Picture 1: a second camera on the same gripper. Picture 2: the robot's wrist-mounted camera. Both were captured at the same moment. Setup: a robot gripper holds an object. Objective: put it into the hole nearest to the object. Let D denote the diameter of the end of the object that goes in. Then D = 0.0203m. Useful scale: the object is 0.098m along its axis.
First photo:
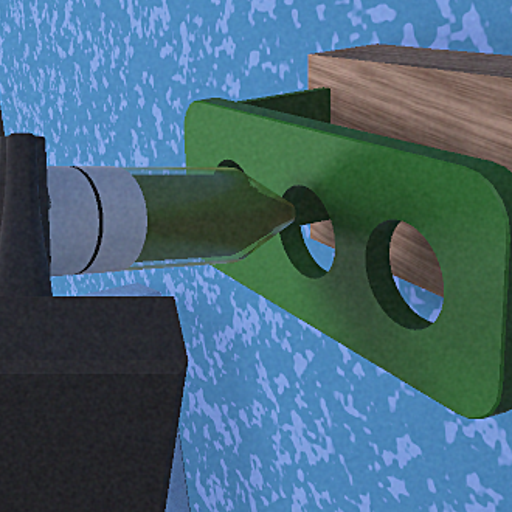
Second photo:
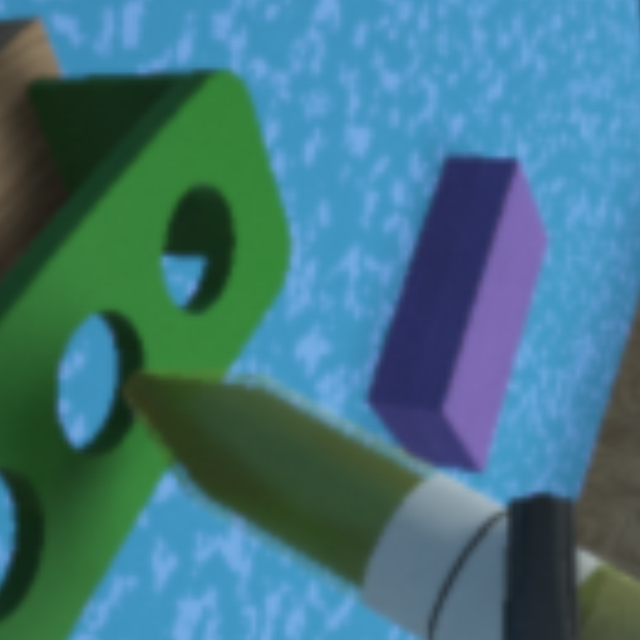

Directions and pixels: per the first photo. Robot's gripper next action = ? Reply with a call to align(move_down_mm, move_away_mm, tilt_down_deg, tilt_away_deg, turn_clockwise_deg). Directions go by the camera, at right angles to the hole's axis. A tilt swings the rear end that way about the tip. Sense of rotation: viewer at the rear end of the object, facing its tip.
align(4.9, -2.0, 6, 18, 0)
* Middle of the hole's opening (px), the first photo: (305, 232)
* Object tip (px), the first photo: (286, 213)
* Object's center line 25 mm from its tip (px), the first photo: (203, 215)
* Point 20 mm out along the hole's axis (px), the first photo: (224, 249)
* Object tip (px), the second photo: (136, 385)
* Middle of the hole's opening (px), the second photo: (104, 382)
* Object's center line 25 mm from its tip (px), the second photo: (267, 461)
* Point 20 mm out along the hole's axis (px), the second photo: (220, 397)
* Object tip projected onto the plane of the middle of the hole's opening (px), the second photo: (125, 384)
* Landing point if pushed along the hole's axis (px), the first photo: (294, 211)
